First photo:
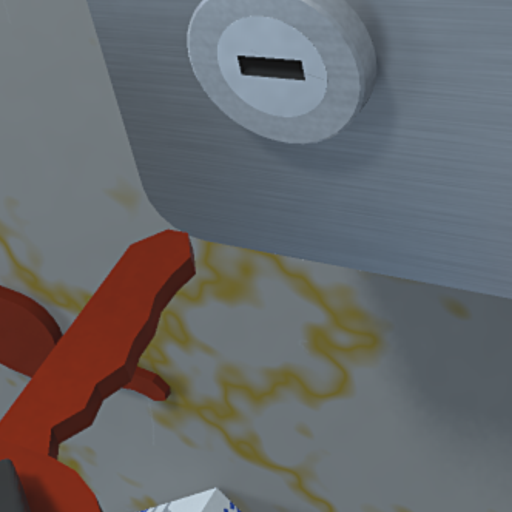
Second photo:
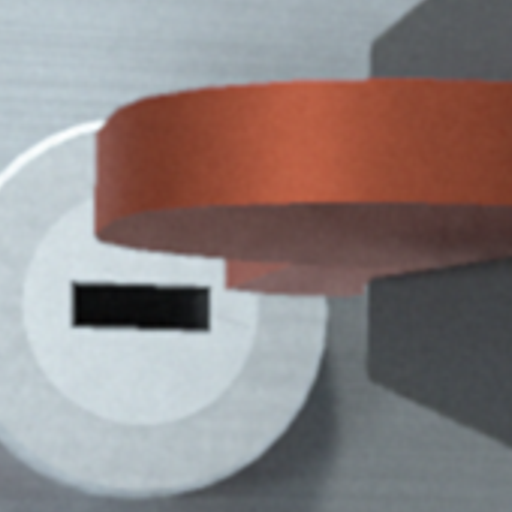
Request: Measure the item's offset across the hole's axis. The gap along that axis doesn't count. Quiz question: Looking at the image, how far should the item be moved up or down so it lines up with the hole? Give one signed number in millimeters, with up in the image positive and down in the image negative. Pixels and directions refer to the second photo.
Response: +1.2 mm
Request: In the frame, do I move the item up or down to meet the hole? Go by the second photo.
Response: up
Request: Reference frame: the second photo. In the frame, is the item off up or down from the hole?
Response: down
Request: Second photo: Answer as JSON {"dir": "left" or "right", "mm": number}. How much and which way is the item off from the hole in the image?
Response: {"dir": "right", "mm": 4.1}
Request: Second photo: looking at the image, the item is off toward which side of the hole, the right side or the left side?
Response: the right side
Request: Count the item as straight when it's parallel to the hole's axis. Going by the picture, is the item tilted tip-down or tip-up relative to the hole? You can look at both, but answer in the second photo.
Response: tip-up
